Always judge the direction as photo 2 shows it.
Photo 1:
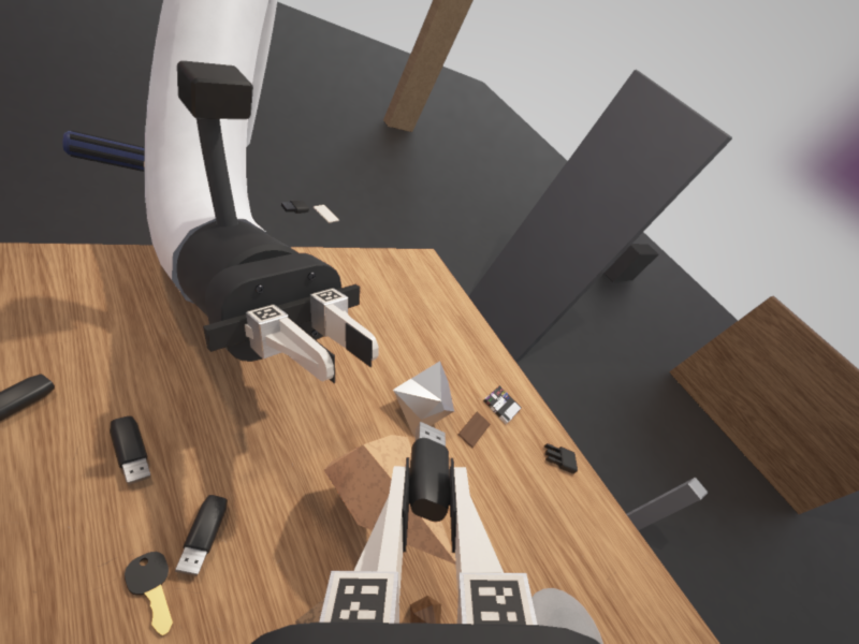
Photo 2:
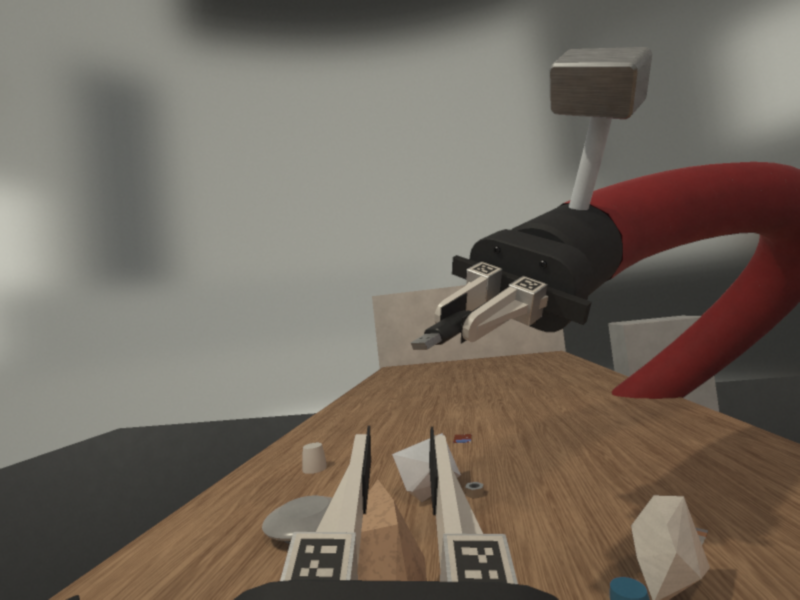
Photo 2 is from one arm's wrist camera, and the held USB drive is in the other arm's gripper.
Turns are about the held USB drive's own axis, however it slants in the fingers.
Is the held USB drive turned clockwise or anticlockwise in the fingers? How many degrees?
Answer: Anticlockwise, 28°
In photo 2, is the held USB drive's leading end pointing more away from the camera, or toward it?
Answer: Toward
